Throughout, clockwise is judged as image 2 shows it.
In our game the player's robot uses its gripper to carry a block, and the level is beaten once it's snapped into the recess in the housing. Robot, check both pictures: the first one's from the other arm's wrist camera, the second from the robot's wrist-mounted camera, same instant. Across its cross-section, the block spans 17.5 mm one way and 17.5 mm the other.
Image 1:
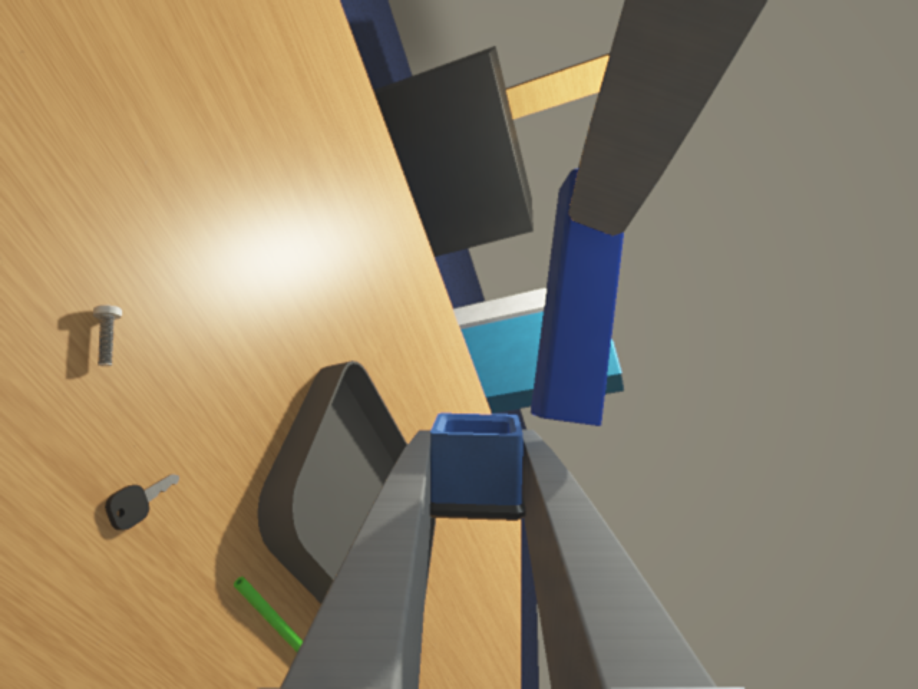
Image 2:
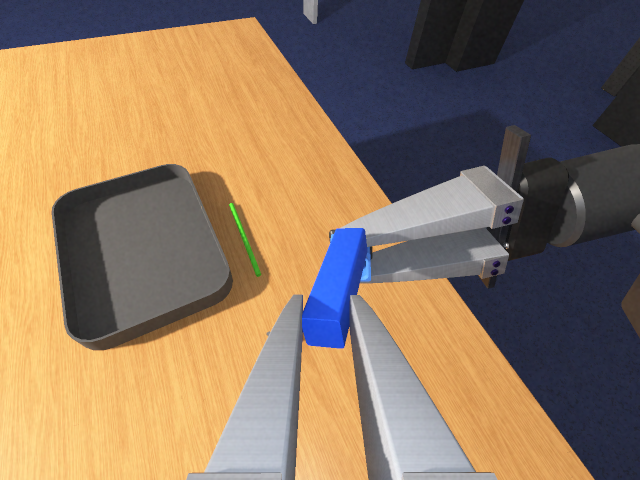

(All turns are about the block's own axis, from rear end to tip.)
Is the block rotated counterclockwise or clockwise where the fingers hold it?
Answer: Counterclockwise
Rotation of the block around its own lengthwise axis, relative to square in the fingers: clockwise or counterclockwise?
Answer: Counterclockwise
